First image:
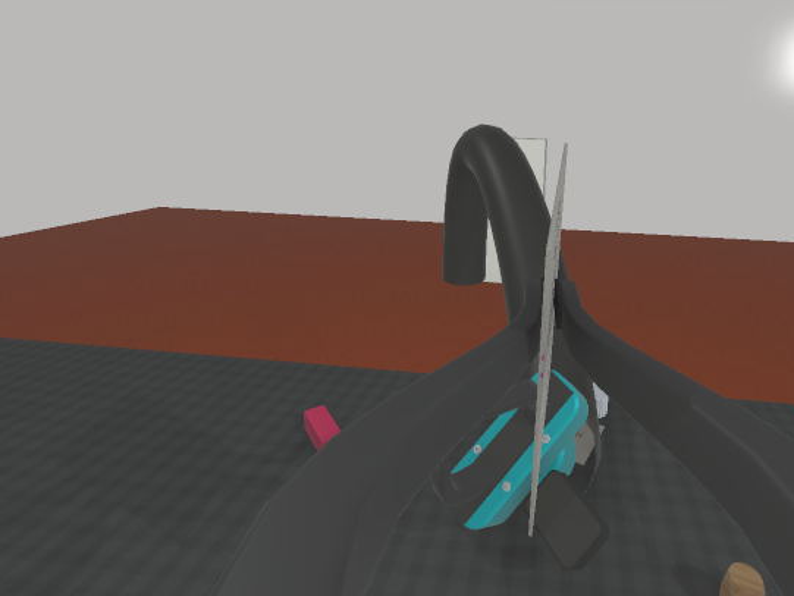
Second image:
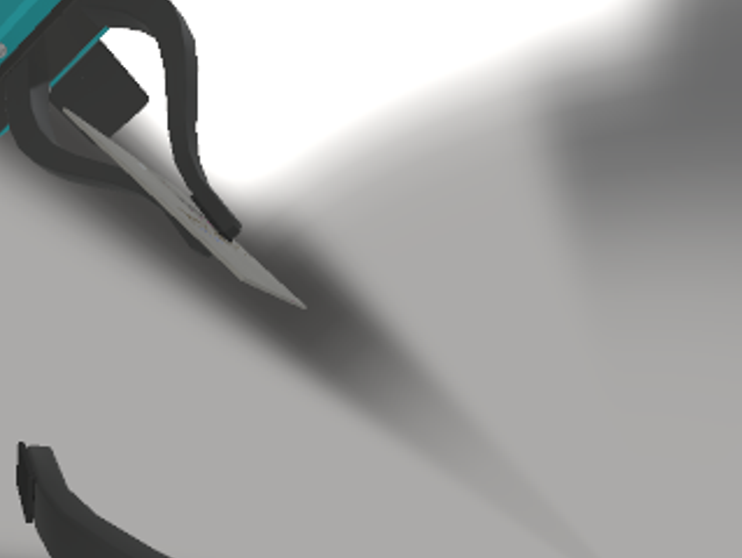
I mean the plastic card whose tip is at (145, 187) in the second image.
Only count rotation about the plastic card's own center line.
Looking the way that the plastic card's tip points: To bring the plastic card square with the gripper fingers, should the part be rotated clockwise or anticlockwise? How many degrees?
Anticlockwise, 7°
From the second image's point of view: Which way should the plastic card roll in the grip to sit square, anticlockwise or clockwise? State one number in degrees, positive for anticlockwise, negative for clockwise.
-7
